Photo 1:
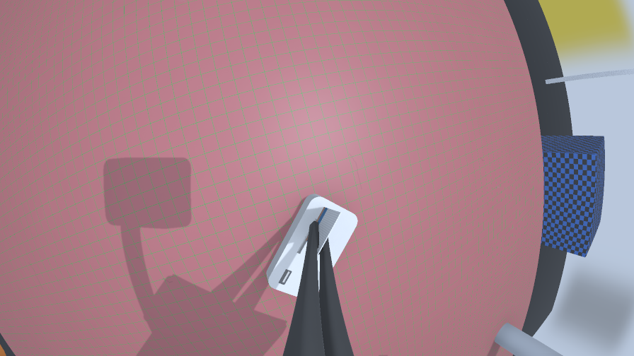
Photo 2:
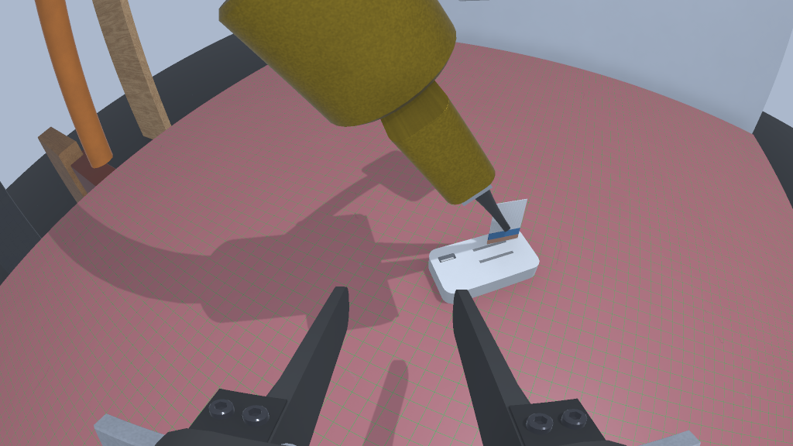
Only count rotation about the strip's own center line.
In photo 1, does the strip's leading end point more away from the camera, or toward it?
Away
